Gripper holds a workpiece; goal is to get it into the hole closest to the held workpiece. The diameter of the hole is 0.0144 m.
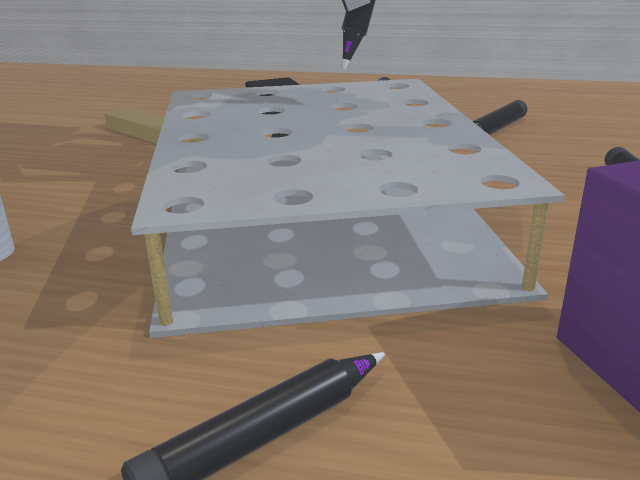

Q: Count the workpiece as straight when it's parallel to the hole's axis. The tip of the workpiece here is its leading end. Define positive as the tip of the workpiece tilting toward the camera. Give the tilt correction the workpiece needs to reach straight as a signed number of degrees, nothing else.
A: -18

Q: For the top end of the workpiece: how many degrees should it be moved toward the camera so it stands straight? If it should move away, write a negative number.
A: +18°

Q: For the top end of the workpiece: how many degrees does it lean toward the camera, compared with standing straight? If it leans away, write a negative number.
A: -18°

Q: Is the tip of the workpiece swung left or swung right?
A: It's swung left.

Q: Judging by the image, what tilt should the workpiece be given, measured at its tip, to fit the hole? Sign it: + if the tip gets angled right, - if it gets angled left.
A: 16°

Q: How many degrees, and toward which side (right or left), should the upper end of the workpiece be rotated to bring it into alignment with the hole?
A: 16° to the left
